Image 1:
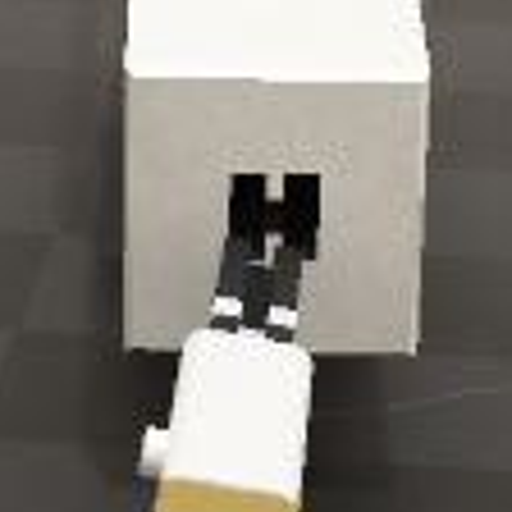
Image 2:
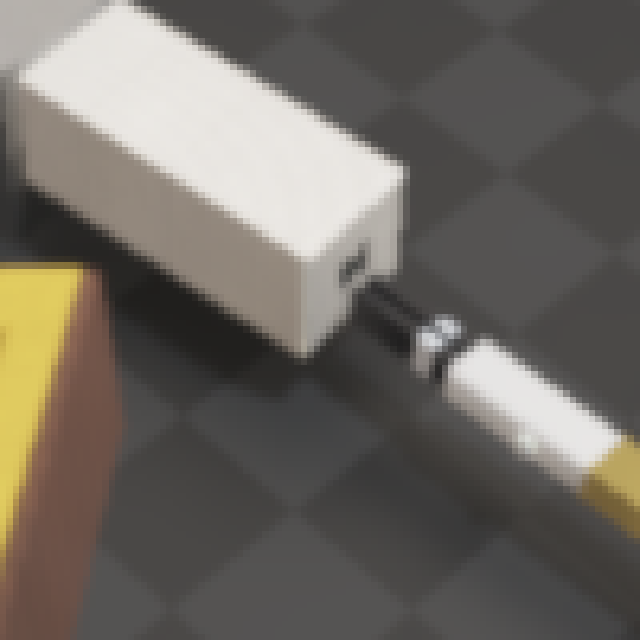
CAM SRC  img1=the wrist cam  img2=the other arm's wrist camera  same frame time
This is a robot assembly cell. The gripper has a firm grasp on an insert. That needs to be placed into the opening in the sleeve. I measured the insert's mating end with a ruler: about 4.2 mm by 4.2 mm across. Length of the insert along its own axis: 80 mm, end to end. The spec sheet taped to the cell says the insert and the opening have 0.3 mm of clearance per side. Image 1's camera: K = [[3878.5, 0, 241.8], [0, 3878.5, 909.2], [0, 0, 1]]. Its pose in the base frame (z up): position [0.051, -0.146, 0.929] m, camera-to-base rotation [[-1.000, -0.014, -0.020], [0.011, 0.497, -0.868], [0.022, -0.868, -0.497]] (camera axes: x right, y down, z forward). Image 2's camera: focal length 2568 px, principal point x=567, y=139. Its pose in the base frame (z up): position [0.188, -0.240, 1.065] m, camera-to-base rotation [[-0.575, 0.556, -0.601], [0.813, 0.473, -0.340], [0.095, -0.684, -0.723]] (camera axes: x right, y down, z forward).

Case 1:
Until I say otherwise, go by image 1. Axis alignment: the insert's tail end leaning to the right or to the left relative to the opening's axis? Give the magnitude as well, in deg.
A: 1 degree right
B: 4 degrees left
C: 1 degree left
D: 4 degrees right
B

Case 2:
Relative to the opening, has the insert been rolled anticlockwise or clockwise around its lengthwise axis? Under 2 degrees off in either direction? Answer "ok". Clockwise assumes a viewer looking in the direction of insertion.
Clockwise

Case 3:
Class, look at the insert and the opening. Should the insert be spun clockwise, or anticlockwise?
anticlockwise

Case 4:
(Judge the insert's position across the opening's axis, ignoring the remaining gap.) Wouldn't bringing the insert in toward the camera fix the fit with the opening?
Yes
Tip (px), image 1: x=258, y=275
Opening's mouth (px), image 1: x=274, y=217
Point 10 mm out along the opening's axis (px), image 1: x=277, y=284
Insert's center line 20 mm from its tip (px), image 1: x=238, y=421
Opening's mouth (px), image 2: x=354, y=265
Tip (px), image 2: x=359, y=293
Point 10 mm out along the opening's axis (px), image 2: x=430, y=312
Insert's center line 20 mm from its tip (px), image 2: x=504, y=396
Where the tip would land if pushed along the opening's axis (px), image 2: x=348, y=286
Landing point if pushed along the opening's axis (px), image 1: x=257, y=266
